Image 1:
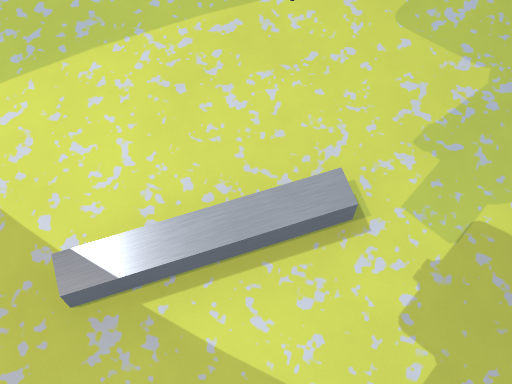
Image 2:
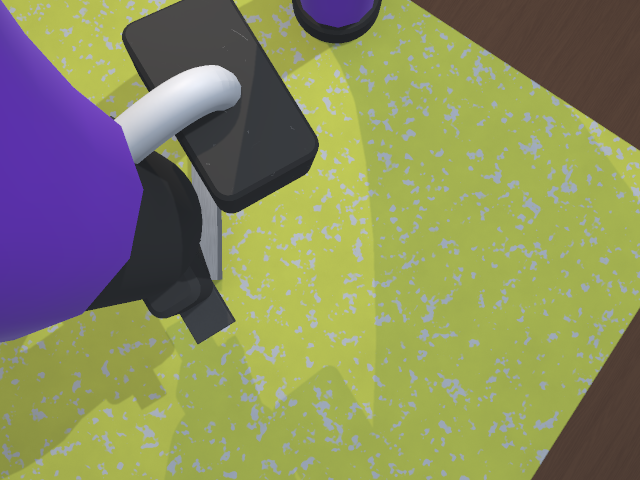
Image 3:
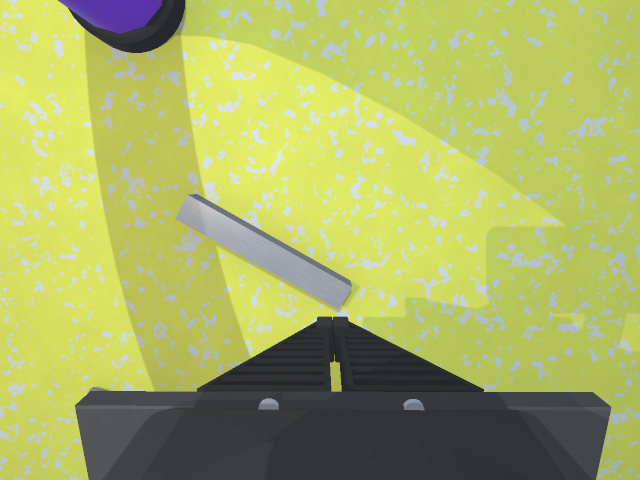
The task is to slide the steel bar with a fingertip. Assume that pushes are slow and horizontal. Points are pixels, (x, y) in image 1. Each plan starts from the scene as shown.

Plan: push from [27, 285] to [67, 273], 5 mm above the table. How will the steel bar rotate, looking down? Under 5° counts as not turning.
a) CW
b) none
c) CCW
b

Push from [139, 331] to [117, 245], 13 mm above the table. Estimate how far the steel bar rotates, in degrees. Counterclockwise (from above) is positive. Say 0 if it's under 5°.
-18

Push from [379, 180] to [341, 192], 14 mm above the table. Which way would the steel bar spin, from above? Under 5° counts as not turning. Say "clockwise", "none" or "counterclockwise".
none
